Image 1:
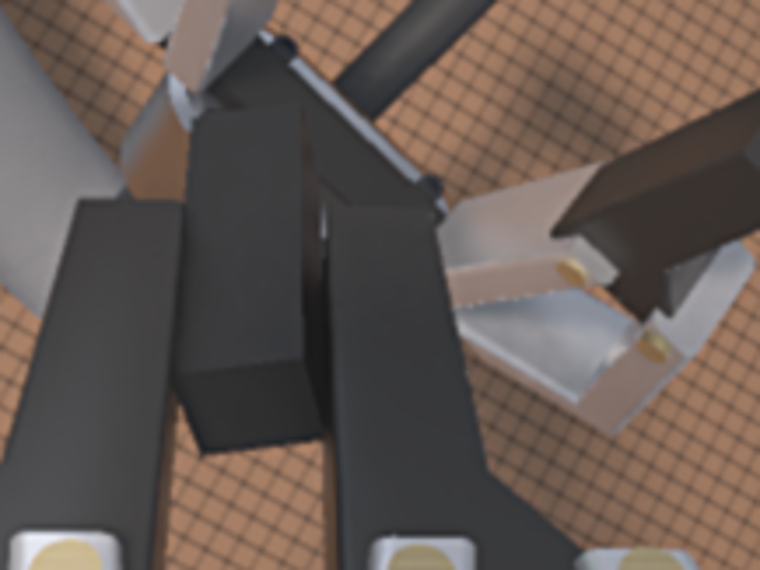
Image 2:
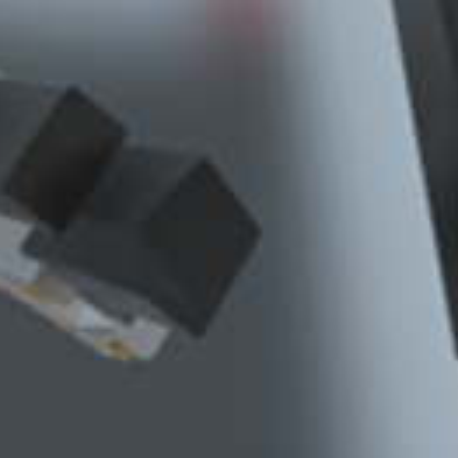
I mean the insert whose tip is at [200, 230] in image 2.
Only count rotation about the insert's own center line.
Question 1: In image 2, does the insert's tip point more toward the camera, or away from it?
Toward
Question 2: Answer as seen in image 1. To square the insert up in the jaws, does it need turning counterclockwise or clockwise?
Clockwise
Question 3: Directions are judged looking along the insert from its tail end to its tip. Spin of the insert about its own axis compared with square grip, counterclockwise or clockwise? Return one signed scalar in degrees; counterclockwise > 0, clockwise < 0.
+14
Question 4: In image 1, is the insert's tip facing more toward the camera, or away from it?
Away
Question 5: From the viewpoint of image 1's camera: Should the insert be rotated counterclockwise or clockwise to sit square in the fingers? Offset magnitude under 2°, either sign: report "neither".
Clockwise
